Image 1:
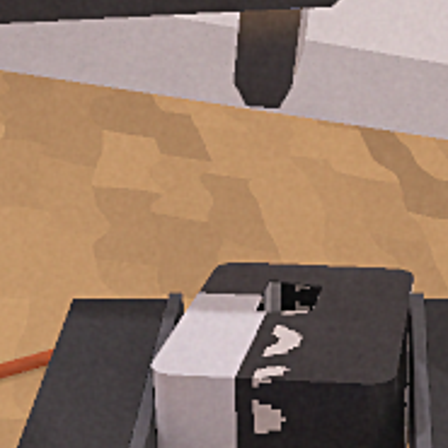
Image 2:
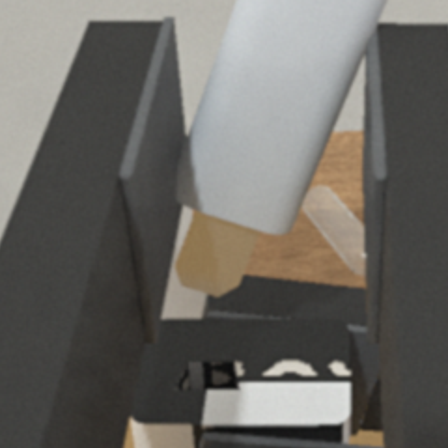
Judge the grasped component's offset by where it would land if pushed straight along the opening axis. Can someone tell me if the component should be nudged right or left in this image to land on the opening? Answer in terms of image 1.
It should be nudged right.
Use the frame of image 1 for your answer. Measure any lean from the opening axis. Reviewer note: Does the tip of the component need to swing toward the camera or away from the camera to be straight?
The tip needs to swing 22.2° toward the camera.
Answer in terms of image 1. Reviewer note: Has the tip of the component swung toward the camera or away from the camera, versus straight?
The tip has swung 22.2° away from the camera.
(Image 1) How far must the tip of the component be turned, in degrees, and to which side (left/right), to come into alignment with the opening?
6.6 degrees, right
